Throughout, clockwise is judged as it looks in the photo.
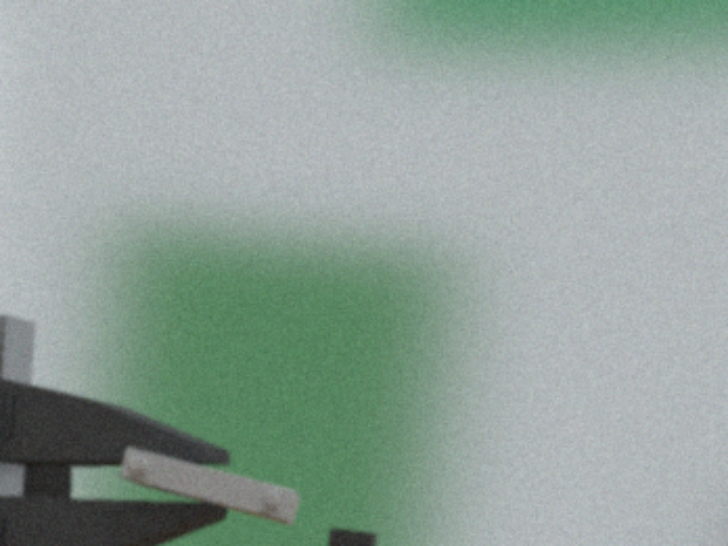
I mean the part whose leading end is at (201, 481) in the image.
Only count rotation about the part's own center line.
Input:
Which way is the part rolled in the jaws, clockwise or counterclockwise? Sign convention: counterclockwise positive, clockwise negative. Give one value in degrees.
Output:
-11.3
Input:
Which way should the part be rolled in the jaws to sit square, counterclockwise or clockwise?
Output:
counterclockwise
